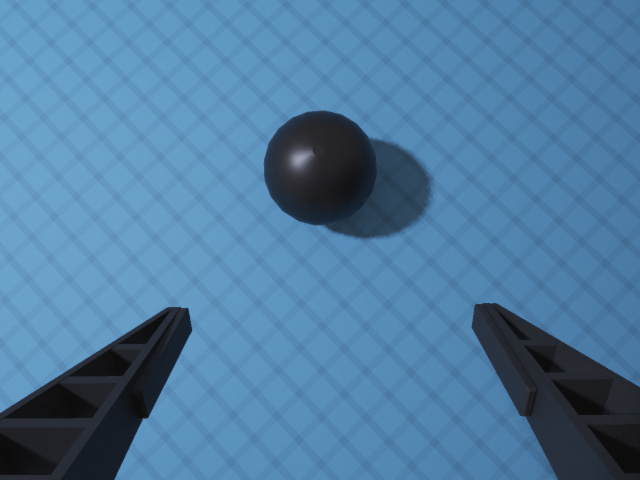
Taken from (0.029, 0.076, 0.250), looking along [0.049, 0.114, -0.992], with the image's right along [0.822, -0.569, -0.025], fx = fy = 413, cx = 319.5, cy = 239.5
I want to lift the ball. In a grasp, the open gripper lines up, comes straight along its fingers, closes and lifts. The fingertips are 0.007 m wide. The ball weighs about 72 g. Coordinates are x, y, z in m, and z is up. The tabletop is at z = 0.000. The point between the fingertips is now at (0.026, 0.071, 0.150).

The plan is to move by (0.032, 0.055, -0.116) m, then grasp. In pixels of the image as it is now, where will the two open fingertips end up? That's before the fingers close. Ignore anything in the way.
(257, 183) and (382, 181)

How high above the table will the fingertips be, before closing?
0.034 m

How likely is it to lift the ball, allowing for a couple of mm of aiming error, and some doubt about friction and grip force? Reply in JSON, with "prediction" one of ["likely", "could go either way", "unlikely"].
{"prediction": "likely"}

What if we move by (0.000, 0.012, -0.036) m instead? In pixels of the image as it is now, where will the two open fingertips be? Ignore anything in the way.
(208, 280) and (411, 277)

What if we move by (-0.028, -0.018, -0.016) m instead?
(159, 431) and (408, 430)
